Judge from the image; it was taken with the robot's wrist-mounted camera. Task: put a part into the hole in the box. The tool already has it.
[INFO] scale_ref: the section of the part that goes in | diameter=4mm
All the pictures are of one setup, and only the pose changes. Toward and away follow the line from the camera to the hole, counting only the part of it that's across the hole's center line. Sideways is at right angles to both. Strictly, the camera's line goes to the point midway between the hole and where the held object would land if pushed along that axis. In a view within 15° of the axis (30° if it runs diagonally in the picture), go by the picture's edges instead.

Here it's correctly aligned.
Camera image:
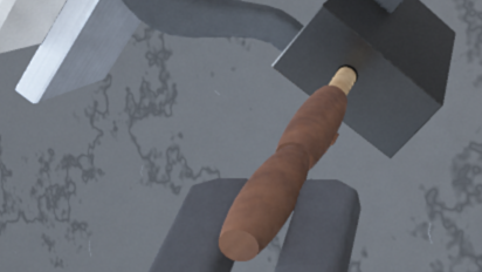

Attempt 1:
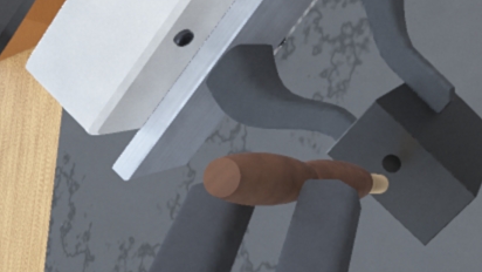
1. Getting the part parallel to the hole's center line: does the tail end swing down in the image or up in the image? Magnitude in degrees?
down, 20°
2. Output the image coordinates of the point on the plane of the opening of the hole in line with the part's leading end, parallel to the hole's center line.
[391, 171]

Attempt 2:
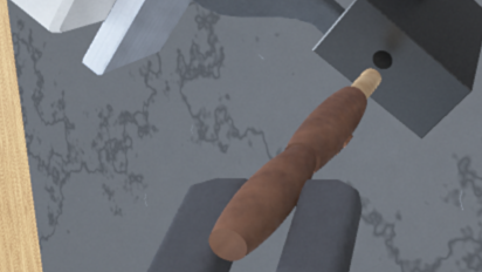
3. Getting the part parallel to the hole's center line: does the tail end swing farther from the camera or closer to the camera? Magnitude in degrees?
farther, 2°
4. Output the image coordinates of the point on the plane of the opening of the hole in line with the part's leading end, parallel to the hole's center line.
[382, 60]

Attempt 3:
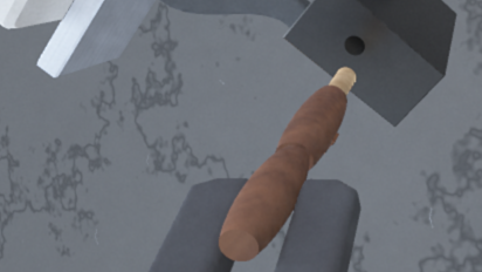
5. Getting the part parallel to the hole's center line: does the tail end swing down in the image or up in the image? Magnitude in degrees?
0°
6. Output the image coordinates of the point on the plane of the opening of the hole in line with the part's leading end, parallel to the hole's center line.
[356, 60]

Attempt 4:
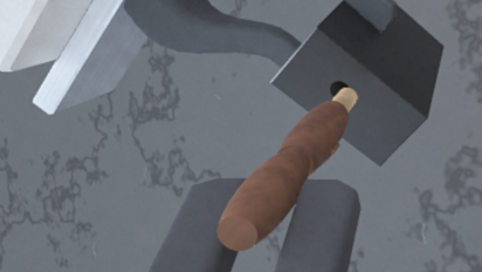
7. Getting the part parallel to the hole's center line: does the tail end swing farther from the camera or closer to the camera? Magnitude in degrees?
farther, 5°
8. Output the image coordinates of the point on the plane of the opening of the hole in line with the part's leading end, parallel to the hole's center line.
[357, 80]
